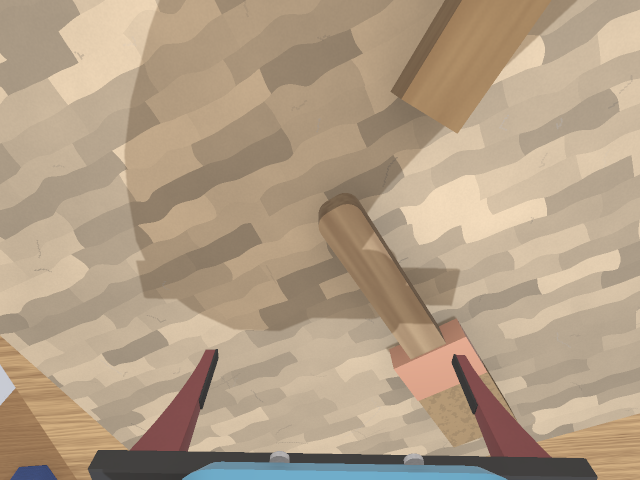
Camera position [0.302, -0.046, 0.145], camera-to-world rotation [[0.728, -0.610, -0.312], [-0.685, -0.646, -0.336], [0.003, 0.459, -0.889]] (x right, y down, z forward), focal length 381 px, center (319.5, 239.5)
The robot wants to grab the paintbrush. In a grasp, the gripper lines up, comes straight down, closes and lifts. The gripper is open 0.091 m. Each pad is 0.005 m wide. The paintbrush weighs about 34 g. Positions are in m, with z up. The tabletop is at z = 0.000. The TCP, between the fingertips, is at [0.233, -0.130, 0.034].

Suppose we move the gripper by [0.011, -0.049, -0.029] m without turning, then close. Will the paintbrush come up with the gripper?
Yes.
